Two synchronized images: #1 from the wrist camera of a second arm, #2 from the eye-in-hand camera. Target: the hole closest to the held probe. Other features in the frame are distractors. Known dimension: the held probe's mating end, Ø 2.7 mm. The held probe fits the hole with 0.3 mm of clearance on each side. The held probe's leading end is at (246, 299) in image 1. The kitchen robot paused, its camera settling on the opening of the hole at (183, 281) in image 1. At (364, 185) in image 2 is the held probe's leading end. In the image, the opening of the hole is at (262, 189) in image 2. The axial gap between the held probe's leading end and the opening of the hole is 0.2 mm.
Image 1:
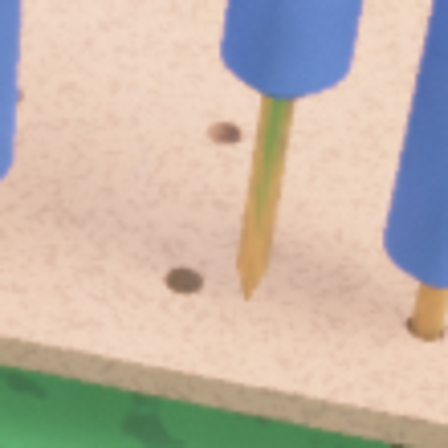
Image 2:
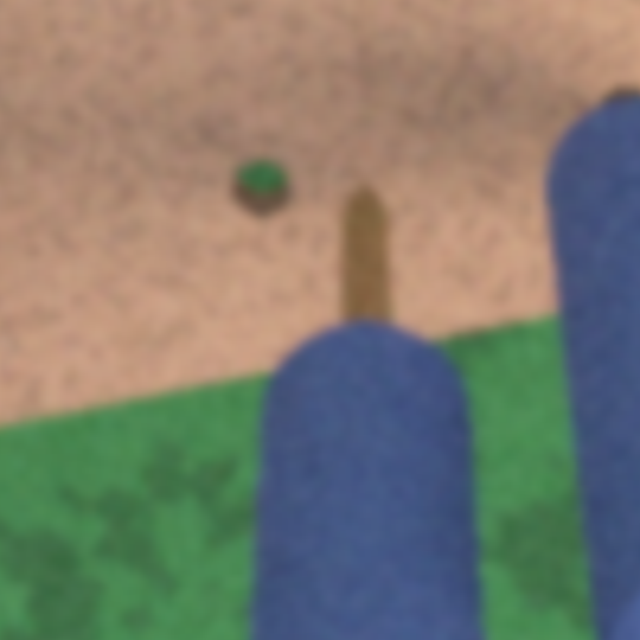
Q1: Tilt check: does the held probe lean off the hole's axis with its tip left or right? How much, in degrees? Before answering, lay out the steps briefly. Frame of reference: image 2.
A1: Tip at (364, 185)
30 mm back along its center line: (366, 470)
If it were straight, that would be at (366, 470)
The difference has a component of 0.0 px right
At about 22.03 px/mm, that's 0.0 / 22.03 = 0.0 mm
Its rear end leans asin(0.0 / 30) = 0° that way
Answer: 0°
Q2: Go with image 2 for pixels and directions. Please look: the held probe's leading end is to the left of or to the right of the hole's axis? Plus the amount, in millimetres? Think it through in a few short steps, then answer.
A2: Tip at (364, 185), hole at (262, 189)
Gap along the axis ≈ 0.2 mm
Pushed straight in, it lands at (364, 184)
Its miss has a component of 102.2 px right
Scale that way ≈ 18.7 px/mm
Offset = 102.2 / 18.7 = 5.5 mm
Answer: 5.5 mm right
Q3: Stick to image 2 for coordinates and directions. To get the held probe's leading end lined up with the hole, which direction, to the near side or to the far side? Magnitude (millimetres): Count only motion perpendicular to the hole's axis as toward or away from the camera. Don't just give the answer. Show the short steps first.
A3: Image 2: tip at (364, 185), hole at (262, 189)
Image 1: tip at (246, 299), hole at (183, 281)
Let g be the gap along the axis, d the offset away from image 2's camera, and s the offset to the right in image 2
s ≈ 5.5 mm
In image 2 it looks -0.5 mm out along the axis: 0.42 g + 0.91 d - 0.03 s = -0.5
In image 1 it looks -0.8 mm out along the axis: 0.73 g - 0.64 d - 0.23 s = -0.8
Solving: g = 0.2 mm, d = -0.5 mm
Answer: 0.5 mm to the far side
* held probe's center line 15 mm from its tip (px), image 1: (269, 159)
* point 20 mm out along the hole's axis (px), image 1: (208, 91)
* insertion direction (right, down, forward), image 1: [0.00, 0.72, 0.70]
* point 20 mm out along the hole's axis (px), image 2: (251, 368)
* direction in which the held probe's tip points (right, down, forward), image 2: [0.02, -0.23, 0.97]
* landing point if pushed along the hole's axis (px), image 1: (246, 300)
